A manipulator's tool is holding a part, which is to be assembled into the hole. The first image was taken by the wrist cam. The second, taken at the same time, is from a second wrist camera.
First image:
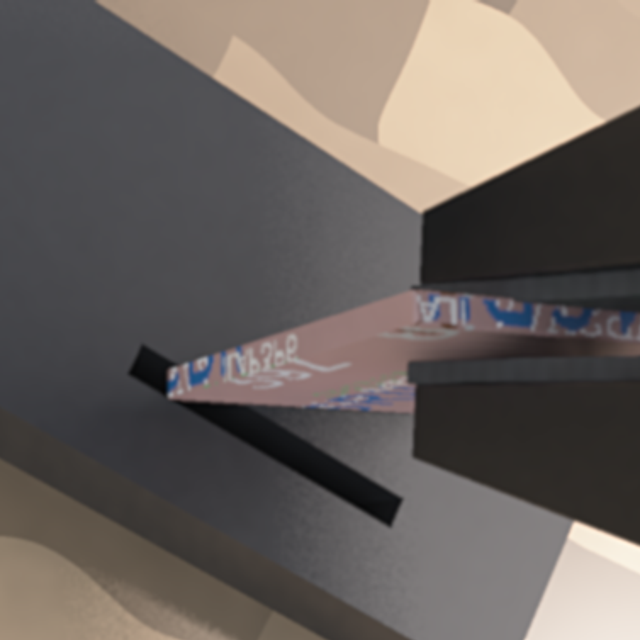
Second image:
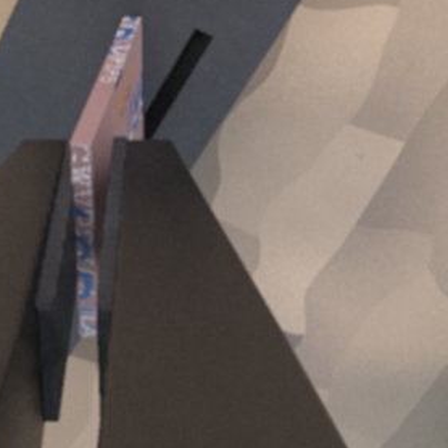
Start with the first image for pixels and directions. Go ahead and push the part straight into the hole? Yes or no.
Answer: No. Swing the part's back end 5.9 deg toward the viewer, pivoting on its leading end. Turn it 26.8 deg clockwise, as seen from its back end. Move the part 2.6 mm toward the bottom of the picture and 2.6 mm toward the viewer. Then push it straight in.
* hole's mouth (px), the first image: [269, 438]
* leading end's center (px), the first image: [309, 393]
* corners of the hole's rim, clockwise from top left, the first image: [142, 343], [404, 498], [390, 528], [126, 374]
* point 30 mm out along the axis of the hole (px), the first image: [466, 396]
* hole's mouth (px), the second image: [161, 104]
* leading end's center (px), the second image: [134, 104]
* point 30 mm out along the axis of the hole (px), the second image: [134, 253]
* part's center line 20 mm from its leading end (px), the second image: [105, 185]
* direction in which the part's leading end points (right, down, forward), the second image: [0.13, -0.50, 0.86]
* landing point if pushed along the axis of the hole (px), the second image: [137, 91]
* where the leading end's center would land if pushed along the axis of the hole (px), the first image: [291, 398]
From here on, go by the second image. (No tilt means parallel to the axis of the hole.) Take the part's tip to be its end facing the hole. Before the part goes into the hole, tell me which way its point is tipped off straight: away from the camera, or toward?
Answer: Away
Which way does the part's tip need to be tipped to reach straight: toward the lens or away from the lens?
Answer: Toward the lens, by 5.0°.
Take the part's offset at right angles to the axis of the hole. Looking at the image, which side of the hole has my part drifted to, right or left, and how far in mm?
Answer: Left, 3.4 mm
